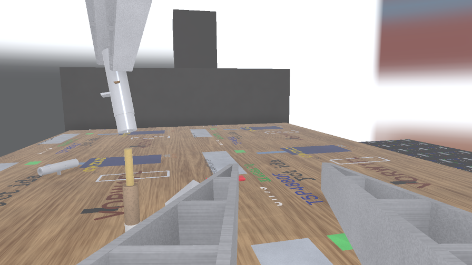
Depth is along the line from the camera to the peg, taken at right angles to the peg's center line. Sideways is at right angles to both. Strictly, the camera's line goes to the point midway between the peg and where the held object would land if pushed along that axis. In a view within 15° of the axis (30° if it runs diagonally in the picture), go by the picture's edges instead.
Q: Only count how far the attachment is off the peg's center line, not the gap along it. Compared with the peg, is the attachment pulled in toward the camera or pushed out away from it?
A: Pulled in

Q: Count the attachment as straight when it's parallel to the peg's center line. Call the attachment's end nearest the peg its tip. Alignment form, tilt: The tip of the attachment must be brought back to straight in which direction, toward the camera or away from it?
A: The tip must be brought back 17.2° away from the camera.

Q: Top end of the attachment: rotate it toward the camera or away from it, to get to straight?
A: Toward

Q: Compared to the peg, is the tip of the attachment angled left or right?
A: Right.

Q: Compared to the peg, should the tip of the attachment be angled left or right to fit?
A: Left.

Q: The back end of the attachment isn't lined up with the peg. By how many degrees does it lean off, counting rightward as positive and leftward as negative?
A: -7.0°
